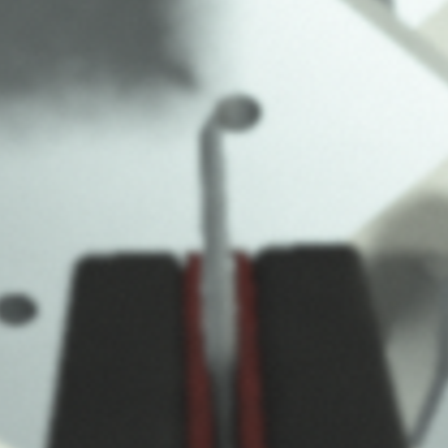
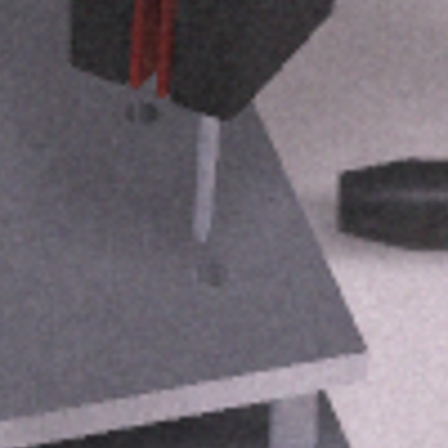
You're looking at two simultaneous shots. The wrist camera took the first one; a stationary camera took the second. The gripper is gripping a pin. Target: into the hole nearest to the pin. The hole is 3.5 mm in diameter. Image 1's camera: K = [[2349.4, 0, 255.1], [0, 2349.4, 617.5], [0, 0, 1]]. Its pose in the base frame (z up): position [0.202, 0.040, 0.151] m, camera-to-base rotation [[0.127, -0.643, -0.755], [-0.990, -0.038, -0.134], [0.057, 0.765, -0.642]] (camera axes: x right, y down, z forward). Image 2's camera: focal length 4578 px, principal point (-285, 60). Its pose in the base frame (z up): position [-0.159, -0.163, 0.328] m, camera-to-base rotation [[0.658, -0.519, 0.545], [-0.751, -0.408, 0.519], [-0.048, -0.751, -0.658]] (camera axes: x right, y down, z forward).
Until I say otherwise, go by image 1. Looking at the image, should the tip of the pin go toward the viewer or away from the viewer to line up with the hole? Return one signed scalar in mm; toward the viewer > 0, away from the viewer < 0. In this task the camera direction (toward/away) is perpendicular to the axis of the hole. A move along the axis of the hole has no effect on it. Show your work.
Image 1: tip at (209, 116), hole at (237, 113)
Image 2: tip at (200, 247), hole at (211, 275)
Let g be the gap along the axis, d the offset away from image 1's camera, and s the offset to the right in image 1
s ≈ -1.9 mm
In image 1 it looks 0.0 mm out along the axis: 0.62 g + 0.79 d + 0.01 s = 0.0
In image 2 it looks 2.6 mm out along the axis: 0.72 g - 0.63 d - 0.29 s = 2.6
Solving: g = 1.7 mm, d = -1.3 mm
=> -1.3
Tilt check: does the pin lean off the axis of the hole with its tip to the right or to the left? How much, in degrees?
Right, 1°
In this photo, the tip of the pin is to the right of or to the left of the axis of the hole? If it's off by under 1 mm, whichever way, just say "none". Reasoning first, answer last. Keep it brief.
Tip at (209, 116), hole at (237, 113)
Gap along the axis ≈ 1.8 mm
Pushed straight in, it lands at (208, 100)
Its miss has a component of 28.0 px to the left
Scale that way ≈ 14.51 px/mm
Offset = 28.0 / 14.51 = 1.9 mm
=> Left
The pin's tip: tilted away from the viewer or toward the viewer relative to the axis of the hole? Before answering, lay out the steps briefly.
Tip at (209, 116)
30 mm back along its center line: (223, 391)
If it were straight, that would be at (232, 430)
The difference has a component of 37.6 px toward the viewer
At about 11.92 px/mm, that's 37.6 / 11.92 = 3.2 mm
Its back end leans asin(3.2 / 30) = 6° that way, so its tip points away from the viewer
=> Away
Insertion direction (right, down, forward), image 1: [-0.06, -0.76, 0.64]
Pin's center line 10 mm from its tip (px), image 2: (206, 164)
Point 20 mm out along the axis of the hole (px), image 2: (216, 120)
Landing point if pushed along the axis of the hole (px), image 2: (199, 260)
